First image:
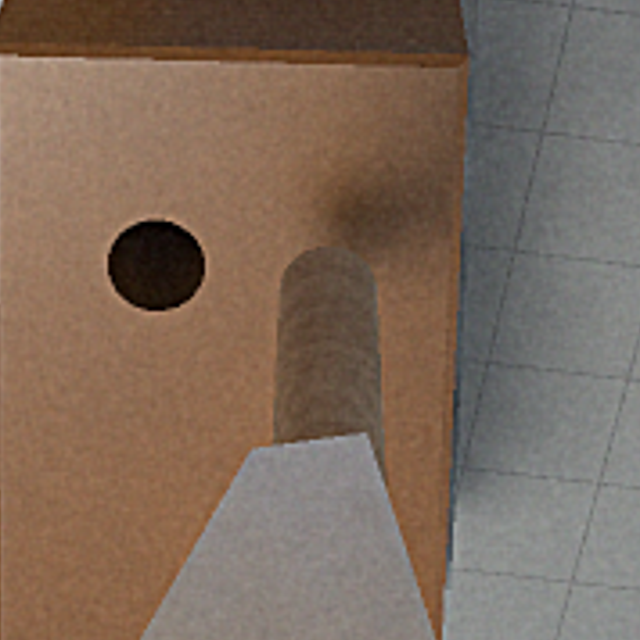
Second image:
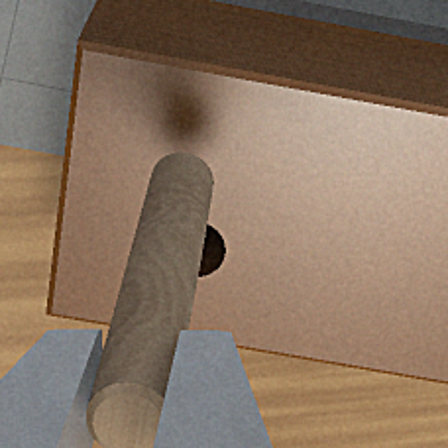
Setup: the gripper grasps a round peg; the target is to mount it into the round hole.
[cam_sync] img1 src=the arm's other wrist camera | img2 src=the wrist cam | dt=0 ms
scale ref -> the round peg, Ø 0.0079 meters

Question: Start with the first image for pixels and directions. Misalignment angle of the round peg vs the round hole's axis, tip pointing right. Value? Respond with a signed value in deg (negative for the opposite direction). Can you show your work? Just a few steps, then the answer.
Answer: Tip at (328, 288)
20 mm back along its center line: (328, 387)
If it were straight, that would be at (328, 387)
The difference has a component of 0.0 px left
At about 13.49 px/mm, that's 0.0 / 13.49 = 0.0 mm
Its rear end leans asin(0.0 / 20) = 0° that way
=> 0
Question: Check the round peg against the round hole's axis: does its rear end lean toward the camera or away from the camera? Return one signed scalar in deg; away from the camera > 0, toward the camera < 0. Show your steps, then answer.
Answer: Tip at (328, 288)
20 mm back along its center line: (328, 387)
If it were straight, that would be at (328, 387)
The difference has a component of 0.0 px away from the camera
At about 12.37 px/mm, that's 0.0 / 12.37 = 0.0 mm
Its rear end leans asin(0.0 / 20) = 0° that way
=> 0
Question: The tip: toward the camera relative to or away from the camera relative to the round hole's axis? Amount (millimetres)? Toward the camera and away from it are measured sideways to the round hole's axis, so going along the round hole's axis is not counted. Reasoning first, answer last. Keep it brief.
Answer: The first image: tip at (328, 288), round hole at (156, 265)
The second image: tip at (182, 179), round hole at (195, 249)
Let g be the gap along the axis, d the offset away from the first image's camera, and s the offset to the right in the first image
s ≈ 14.4 mm
In the first image it looks -0.4 mm out along the axis: 0.36 g + 0.93 d - 0.08 s = -0.4
In the second image it looks -8.3 mm out along the axis: 0.42 g + 0.04 d - 0.91 s = -8.3
Solving: g = 11.8 mm, d = -3.8 mm
=> Toward, 3.8 mm
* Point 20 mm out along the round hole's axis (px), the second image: (183, 315)
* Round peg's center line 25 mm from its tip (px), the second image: (164, 263)
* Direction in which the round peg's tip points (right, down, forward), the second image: [0.02, -0.49, 0.87]
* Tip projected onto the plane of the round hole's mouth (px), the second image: (190, 147)
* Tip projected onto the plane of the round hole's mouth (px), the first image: (328, 238)
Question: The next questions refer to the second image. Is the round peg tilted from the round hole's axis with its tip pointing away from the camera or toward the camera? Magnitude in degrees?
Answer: 0 degrees
